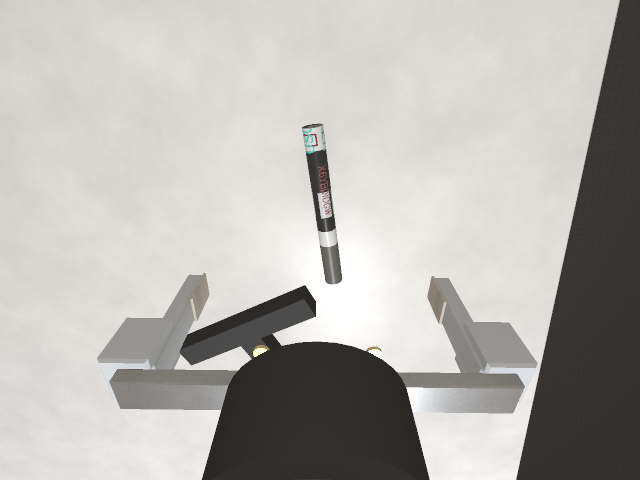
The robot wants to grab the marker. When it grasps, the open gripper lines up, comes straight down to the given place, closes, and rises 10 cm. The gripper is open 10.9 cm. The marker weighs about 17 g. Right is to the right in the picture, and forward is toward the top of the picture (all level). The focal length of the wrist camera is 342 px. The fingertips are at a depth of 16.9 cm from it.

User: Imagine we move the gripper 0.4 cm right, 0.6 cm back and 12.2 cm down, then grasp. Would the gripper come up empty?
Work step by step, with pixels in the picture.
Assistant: Open fingertips: (257, 200) and (391, 202)
Their height above the table: 1.3 cm
Way in: clear.
The fingers overlap it by 0.3 cm from their tips.
They meet a corner or a slope.
That's too steep for friction to hold.
Answer: Yes
